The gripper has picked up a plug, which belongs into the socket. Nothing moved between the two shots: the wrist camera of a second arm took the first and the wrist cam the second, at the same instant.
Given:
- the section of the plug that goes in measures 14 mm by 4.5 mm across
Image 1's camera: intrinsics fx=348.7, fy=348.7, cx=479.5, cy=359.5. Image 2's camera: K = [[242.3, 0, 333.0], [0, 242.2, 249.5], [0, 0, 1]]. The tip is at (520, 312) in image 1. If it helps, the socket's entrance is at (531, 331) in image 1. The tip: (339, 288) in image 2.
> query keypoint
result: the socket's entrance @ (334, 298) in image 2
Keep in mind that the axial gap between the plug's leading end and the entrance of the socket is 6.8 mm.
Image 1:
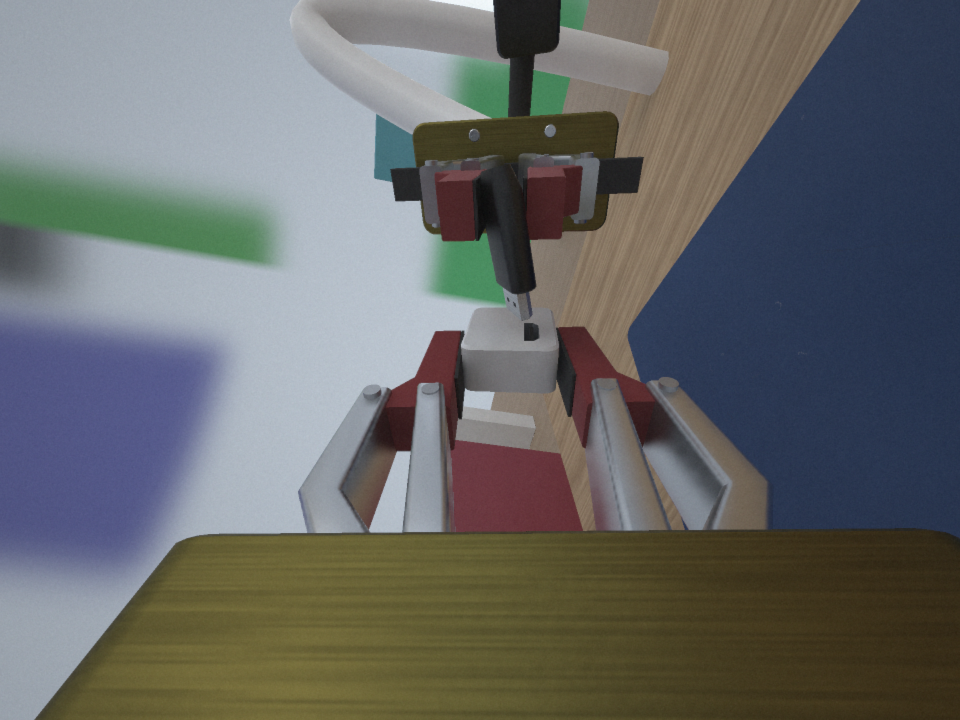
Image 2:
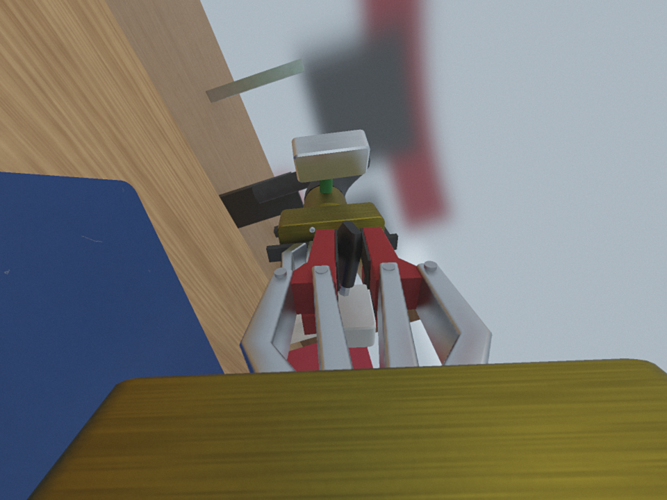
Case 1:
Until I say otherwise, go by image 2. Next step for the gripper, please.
Swing the plug's back end 10.3° left, pivoting on its tip. Turn it 21.3° clockwise, as seen from its back end. Move the plug 3.7 mm left and 0.8 mm toward the camera. Then guide it straight in.
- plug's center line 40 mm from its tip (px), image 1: (495, 172)
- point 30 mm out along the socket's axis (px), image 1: (534, 235)
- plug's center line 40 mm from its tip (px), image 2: (351, 228)
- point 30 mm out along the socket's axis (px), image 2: (331, 257)
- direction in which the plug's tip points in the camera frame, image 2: [-0.13, 0.82, 0.55]
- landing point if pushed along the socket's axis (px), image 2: (340, 296)
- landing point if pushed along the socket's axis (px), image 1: (520, 332)
